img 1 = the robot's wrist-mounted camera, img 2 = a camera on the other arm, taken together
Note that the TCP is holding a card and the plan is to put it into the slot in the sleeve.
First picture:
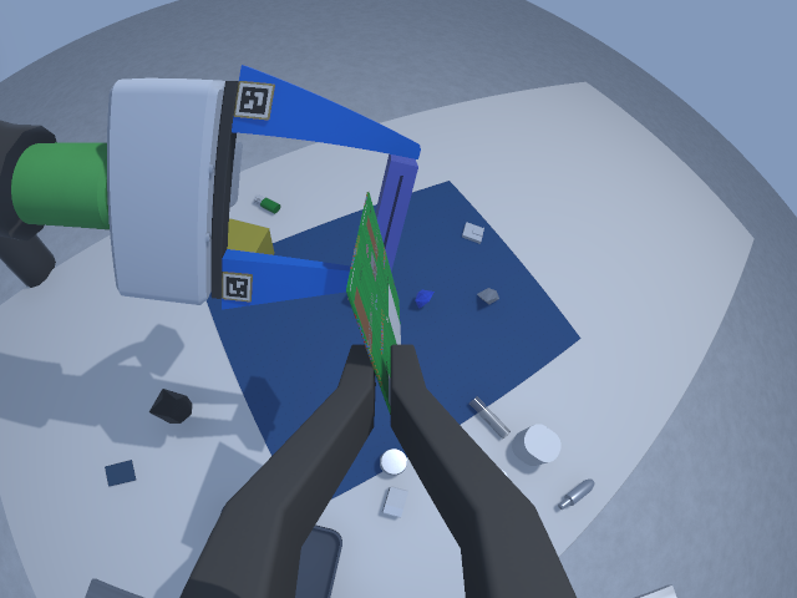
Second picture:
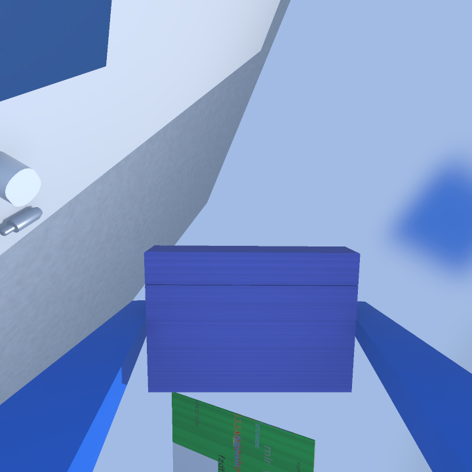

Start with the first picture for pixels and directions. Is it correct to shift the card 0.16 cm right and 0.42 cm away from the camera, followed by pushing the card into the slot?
No. That move goes the wrong way. Roll the card 26.9° clockwise, as seen from its rear end. Shift the card 0.16 cm right and 0.42 cm toward the camera. Then slide it straight in.
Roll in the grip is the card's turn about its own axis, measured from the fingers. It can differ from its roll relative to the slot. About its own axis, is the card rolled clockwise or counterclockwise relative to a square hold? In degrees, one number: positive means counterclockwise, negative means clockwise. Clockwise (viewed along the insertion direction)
14.0
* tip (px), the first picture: (384, 249)
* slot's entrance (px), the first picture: (388, 231)
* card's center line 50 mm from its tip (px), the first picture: (382, 308)
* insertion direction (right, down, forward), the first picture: [0.00, -0.51, 0.86]
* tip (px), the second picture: (236, 413)
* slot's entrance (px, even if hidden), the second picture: (249, 380)
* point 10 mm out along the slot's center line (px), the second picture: (248, 407)
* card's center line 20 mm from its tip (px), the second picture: (235, 465)
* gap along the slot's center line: 1.16 cm
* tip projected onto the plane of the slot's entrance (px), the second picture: (236, 382)
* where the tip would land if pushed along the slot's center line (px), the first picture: (384, 239)
